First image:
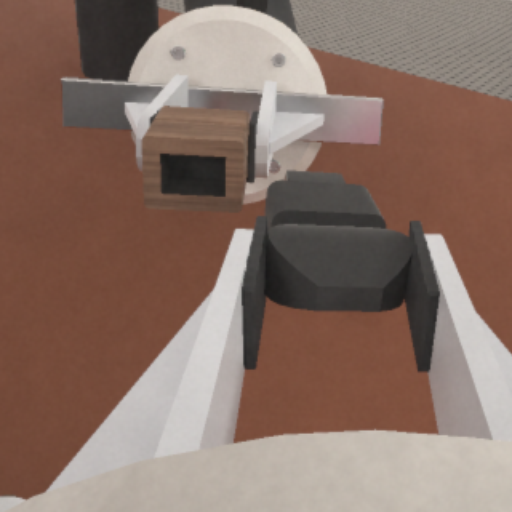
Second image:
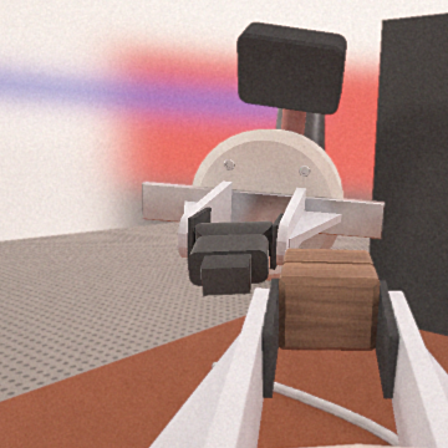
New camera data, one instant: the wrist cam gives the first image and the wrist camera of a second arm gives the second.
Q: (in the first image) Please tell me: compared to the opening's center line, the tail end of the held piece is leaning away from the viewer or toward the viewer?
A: Toward
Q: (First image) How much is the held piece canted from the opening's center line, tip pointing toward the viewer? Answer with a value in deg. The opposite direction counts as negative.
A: -3
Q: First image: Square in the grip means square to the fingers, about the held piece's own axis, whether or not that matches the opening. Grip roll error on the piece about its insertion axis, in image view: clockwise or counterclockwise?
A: clockwise
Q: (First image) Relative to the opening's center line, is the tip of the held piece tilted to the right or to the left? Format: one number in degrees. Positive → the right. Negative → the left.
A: -5
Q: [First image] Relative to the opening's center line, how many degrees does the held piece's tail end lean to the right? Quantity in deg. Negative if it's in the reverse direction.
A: 5
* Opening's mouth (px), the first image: (193, 175)
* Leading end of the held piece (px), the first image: (311, 187)
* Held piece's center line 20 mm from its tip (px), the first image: (324, 223)
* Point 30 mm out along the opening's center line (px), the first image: (170, 240)
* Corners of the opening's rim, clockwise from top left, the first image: (160, 153), (226, 157), (225, 196), (161, 193)
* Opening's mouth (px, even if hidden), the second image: (326, 281)
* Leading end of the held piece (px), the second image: (225, 281)
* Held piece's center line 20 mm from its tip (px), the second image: (231, 256)
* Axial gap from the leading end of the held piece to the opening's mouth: 0.9 mm
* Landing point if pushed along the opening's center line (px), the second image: (225, 282)
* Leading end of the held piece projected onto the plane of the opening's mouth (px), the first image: (311, 185)
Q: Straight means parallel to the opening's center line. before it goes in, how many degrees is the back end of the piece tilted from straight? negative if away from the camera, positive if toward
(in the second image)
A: +2°
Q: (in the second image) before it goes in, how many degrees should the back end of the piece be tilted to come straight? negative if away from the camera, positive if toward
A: -2°
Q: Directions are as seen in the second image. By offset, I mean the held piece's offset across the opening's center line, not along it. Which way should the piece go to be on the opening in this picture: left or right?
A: right
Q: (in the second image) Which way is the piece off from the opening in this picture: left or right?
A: left
